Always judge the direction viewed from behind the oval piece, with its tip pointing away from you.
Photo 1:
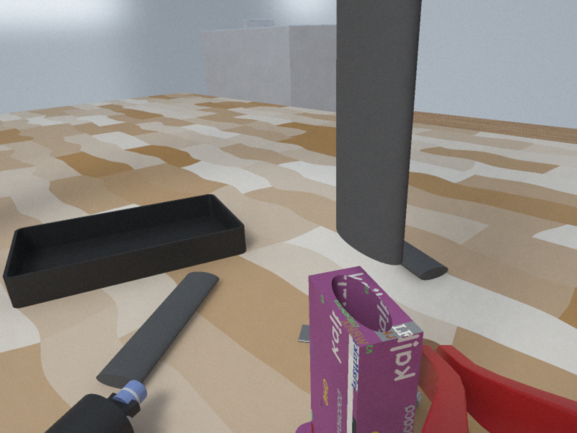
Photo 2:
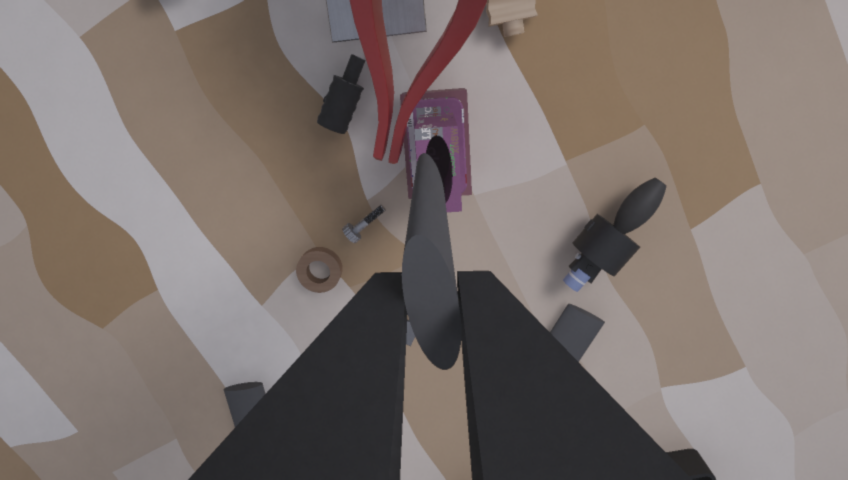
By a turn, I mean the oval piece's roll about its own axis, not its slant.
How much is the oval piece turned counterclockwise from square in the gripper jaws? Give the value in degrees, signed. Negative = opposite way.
+11
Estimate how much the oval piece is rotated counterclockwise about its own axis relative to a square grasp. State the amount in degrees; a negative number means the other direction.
+11
